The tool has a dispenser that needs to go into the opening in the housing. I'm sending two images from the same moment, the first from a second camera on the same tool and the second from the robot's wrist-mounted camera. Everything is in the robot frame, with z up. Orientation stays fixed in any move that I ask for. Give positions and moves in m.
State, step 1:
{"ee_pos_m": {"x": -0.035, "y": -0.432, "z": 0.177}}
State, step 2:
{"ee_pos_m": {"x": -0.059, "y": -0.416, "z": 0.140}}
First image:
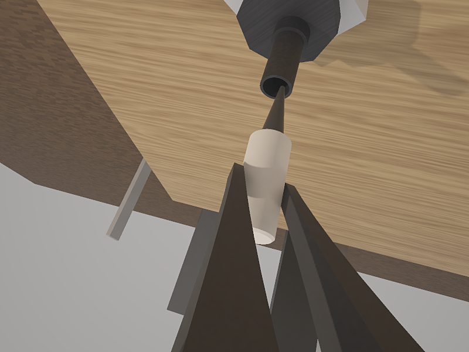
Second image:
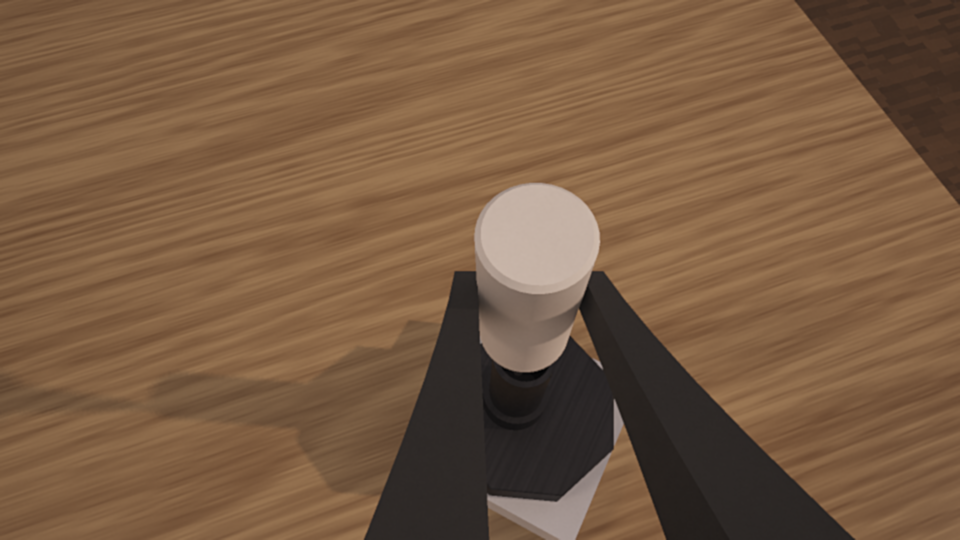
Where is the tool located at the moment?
{"x": -0.059, "y": -0.416, "z": 0.140}
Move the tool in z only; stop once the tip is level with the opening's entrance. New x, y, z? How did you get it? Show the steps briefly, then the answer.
Now at {"x": -0.059, "y": -0.416, "z": 0.140}
Move by {"x": 0.000, "y": 0.000, "z": -0.003}
x: -0.059 + 0.000 = -0.059
y: -0.416 + 0.000 = -0.416
z: 0.140 - 0.003 = 0.137
=> {"x": -0.059, "y": -0.416, "z": 0.137}
